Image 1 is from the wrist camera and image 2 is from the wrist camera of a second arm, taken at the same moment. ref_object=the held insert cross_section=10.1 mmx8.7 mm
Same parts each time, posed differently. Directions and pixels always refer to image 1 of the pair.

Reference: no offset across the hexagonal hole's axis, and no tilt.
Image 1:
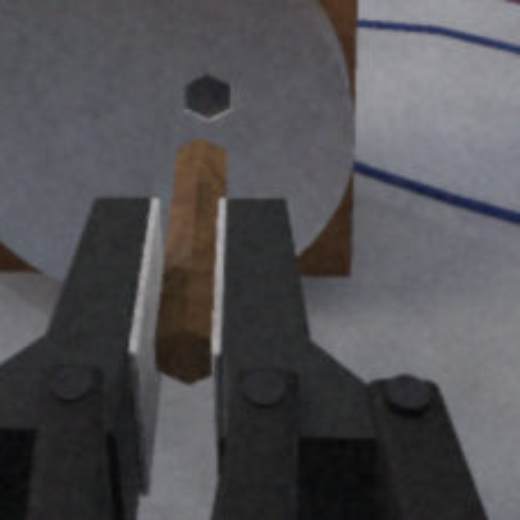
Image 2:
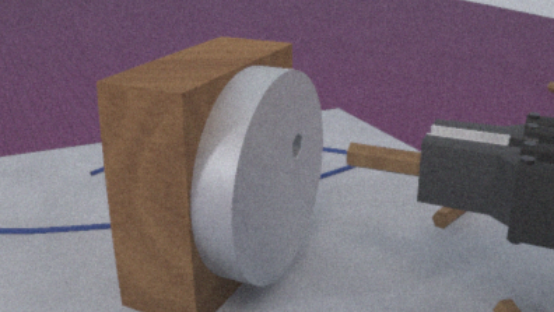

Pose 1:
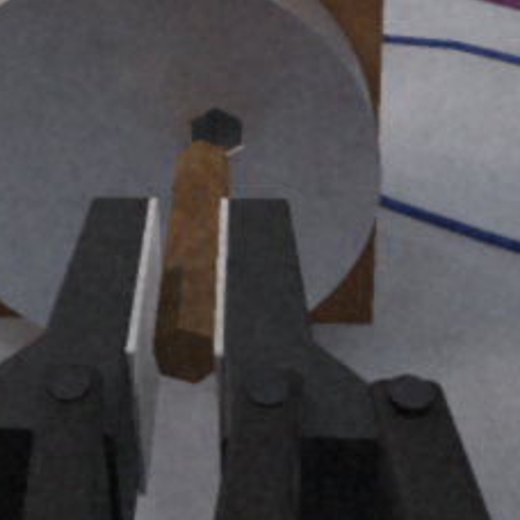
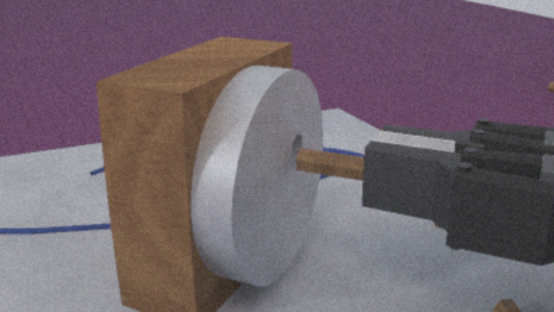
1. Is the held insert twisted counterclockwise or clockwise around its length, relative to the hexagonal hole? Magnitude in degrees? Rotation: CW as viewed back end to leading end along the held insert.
Counterclockwise, 12°

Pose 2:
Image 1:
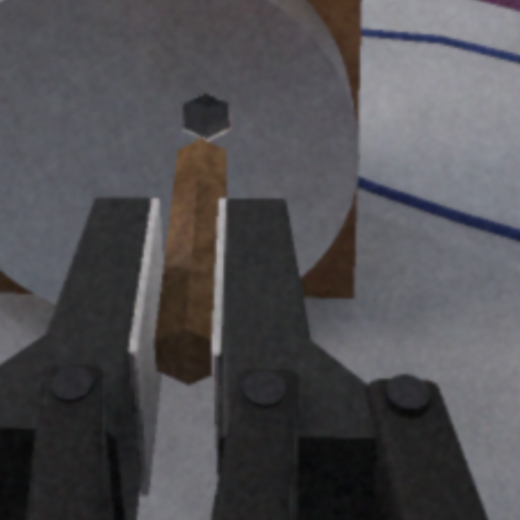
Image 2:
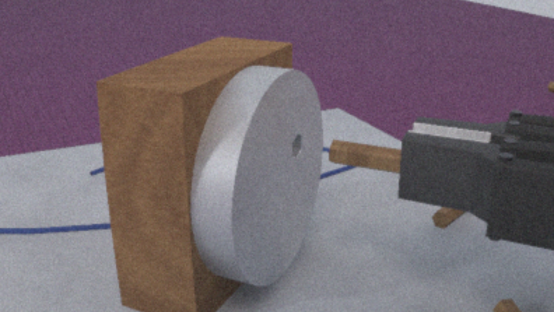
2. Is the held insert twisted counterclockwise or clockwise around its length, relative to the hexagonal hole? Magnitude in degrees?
0°

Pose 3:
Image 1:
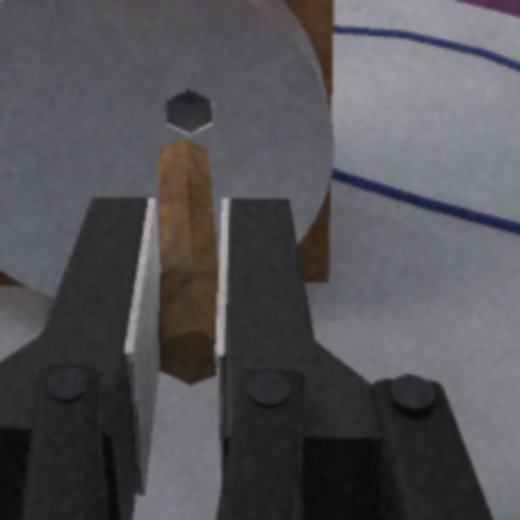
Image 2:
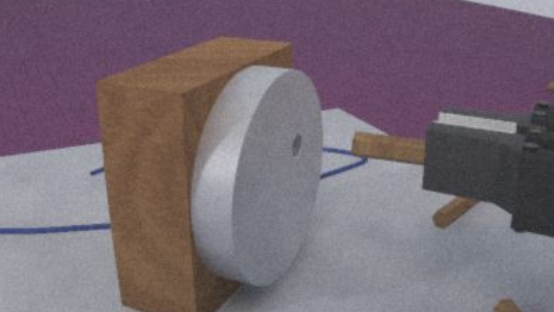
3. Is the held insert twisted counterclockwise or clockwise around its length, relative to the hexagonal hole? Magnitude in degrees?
Clockwise, 6°

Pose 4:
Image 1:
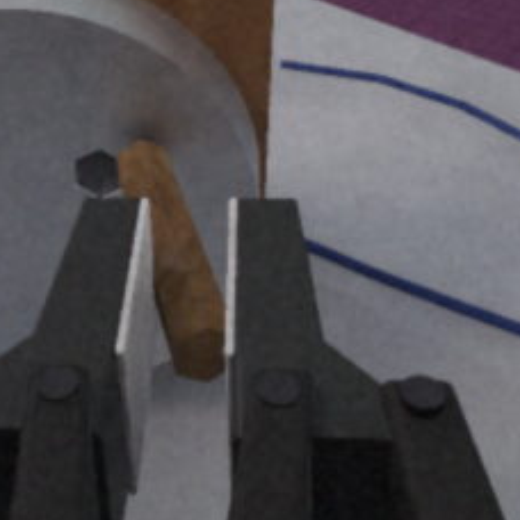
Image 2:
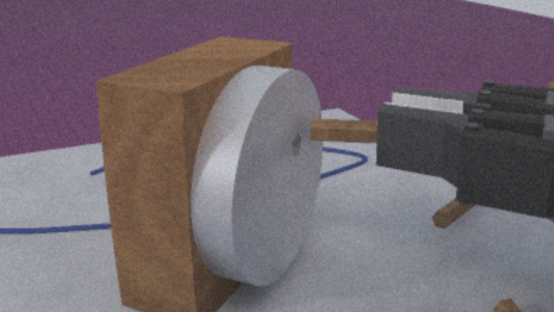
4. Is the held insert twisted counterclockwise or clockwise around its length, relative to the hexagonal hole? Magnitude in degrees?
Counterclockwise, 3°
